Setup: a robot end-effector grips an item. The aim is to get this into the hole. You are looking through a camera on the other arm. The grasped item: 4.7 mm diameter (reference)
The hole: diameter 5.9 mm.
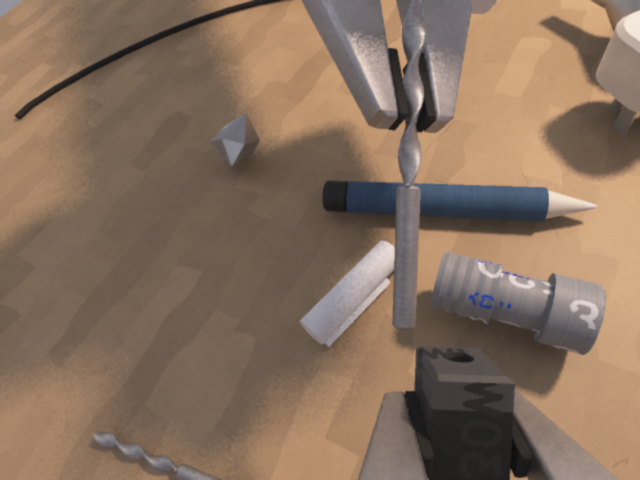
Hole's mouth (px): [458, 357]
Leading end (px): [403, 327]
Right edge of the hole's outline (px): [474, 358]
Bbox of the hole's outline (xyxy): [442, 351, 474, 362]
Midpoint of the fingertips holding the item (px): [411, 124]
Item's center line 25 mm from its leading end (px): [407, 204]
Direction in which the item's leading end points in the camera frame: [-0.02, 1.00, 0.08]
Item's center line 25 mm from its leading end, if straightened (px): [407, 204]
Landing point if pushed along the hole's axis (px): [403, 347]
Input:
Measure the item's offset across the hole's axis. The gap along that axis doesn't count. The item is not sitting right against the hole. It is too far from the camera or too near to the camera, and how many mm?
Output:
Too far from the camera, by 2.6 mm.
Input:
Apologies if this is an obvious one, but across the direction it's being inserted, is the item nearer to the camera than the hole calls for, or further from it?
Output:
further
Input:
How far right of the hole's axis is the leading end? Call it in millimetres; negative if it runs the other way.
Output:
-10.7
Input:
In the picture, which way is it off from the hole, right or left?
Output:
left
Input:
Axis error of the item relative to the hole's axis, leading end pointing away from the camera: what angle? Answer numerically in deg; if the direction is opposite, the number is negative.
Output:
1
